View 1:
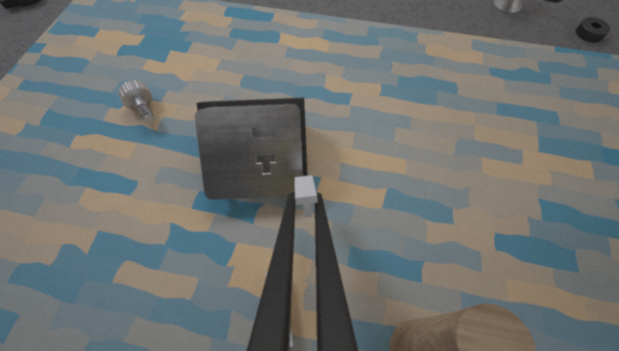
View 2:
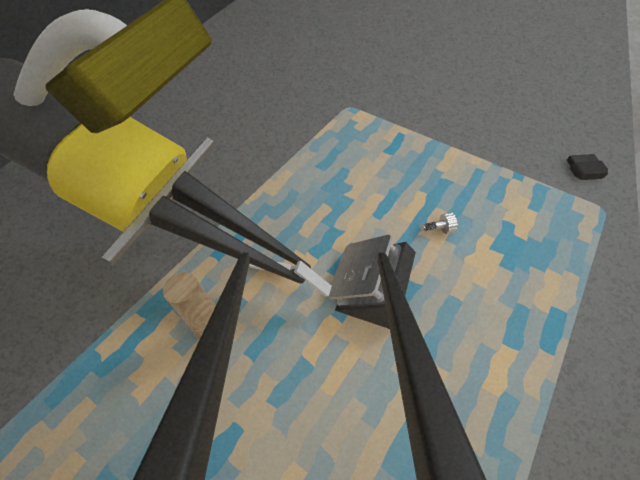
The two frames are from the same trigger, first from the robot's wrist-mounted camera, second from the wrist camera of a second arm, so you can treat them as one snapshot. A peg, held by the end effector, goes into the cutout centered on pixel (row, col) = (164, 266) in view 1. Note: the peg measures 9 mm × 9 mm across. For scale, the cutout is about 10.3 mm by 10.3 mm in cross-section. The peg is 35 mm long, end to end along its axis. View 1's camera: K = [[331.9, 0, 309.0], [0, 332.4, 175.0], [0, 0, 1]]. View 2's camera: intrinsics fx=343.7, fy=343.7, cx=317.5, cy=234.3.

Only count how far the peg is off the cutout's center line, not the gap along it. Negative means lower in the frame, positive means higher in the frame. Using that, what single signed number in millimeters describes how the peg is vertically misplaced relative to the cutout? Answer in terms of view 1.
-8.6 mm

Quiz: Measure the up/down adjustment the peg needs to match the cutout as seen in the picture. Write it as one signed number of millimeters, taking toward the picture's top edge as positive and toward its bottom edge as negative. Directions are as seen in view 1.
+8.6 mm

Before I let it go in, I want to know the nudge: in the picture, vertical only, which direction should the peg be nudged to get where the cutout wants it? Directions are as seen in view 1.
Up

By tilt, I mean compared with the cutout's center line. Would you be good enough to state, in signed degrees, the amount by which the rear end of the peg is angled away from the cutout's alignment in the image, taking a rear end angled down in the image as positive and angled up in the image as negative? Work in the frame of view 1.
-2°

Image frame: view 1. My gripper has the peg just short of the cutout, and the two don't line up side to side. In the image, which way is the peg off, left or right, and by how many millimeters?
Right, 20.7 mm
